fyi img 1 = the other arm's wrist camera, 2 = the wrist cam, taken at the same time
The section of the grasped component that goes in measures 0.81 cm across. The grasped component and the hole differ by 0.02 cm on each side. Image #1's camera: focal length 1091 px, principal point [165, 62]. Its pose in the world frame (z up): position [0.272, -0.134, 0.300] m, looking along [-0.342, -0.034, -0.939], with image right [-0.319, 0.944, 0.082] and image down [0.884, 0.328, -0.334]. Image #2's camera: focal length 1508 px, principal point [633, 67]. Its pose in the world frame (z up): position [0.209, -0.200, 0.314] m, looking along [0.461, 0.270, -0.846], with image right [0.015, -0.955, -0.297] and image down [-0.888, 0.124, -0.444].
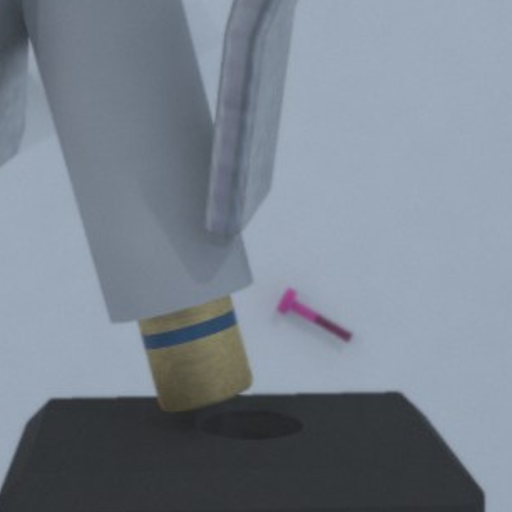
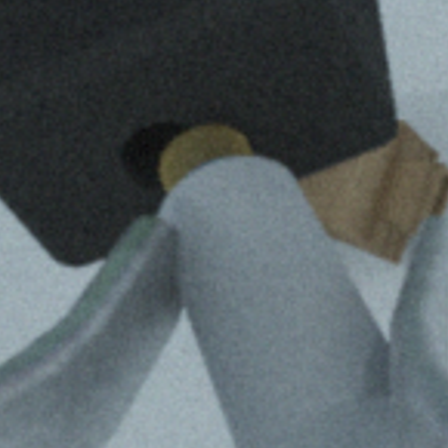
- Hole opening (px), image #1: [251, 420]
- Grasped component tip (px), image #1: [207, 396]
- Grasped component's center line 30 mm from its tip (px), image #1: [114, 51]
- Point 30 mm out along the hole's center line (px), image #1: [244, 61]
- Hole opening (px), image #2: [169, 161]
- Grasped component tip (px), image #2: [203, 158]
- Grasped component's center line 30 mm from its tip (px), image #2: [312, 390]
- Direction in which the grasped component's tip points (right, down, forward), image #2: [-0.47, -0.56, 0.68]
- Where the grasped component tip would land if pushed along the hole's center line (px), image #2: [203, 143]
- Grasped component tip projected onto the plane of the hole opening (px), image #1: [208, 422]
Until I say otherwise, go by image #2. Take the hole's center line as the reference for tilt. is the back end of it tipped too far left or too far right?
right
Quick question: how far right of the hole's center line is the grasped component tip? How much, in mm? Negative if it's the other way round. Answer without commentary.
3.0
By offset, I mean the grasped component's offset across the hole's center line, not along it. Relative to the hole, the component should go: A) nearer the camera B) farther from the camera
B
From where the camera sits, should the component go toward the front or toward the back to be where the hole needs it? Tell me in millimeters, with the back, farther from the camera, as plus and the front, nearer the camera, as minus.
+2.1 mm
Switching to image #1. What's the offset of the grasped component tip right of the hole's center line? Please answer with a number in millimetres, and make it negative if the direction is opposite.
-3.6
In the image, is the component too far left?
Yes
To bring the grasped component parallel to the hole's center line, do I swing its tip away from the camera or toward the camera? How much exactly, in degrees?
Away, 6°
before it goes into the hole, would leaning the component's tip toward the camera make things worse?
yes
